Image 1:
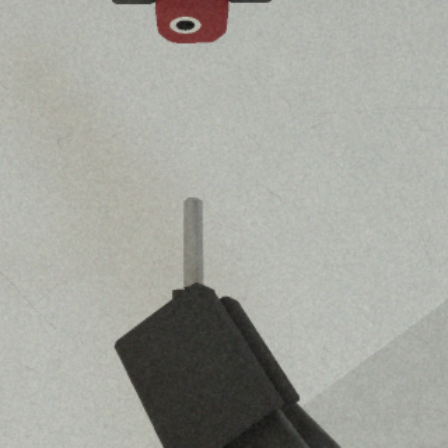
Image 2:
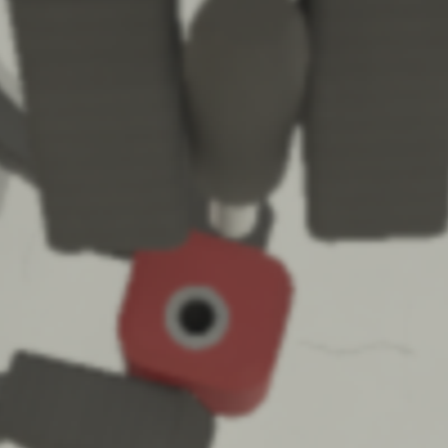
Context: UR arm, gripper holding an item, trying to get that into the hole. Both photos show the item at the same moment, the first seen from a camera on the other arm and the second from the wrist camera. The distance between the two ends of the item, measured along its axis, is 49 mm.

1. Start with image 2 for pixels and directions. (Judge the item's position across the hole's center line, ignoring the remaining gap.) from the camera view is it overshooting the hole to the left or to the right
to the right
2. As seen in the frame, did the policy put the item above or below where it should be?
Above
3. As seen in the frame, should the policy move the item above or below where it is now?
Below
